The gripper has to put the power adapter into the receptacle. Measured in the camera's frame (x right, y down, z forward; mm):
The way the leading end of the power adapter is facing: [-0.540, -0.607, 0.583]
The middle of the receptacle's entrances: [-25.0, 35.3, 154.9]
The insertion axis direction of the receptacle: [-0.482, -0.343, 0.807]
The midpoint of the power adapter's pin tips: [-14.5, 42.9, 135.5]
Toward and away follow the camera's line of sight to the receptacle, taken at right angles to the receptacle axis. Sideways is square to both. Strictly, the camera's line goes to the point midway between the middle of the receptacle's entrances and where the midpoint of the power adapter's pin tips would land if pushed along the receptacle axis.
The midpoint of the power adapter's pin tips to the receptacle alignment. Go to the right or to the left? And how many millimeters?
Right, 0.5 mm

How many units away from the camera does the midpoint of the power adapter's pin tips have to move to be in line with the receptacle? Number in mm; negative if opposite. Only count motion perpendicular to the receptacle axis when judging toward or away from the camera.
0.9

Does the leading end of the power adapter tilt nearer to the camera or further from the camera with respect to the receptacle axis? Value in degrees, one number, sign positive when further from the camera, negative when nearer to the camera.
-20.1
